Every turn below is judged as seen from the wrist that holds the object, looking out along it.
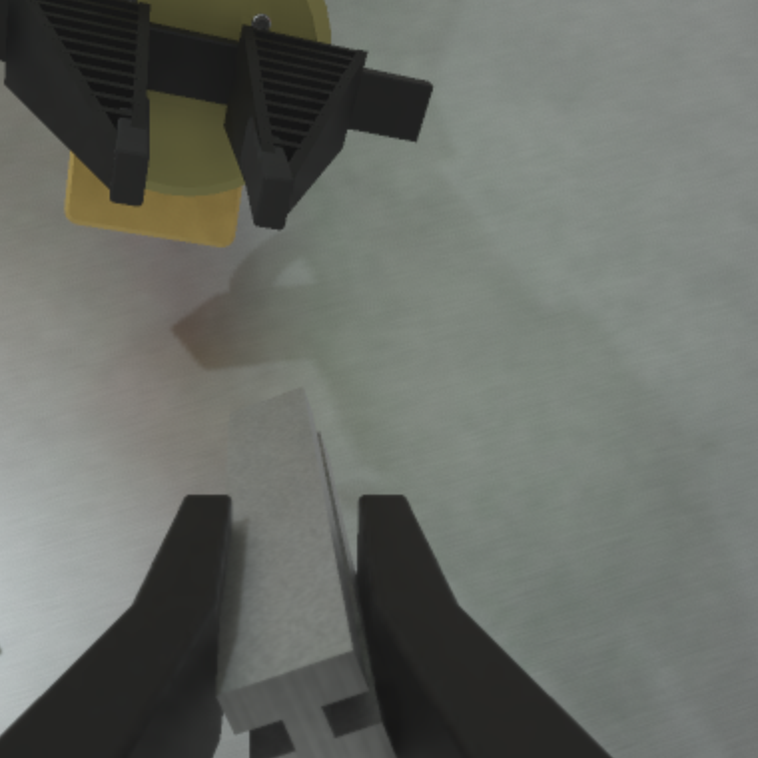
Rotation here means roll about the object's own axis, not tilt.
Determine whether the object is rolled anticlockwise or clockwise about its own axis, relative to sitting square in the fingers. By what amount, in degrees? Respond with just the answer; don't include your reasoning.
20° anticlockwise
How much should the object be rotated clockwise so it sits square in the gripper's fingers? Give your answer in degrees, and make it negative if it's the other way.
20
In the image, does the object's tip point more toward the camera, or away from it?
away
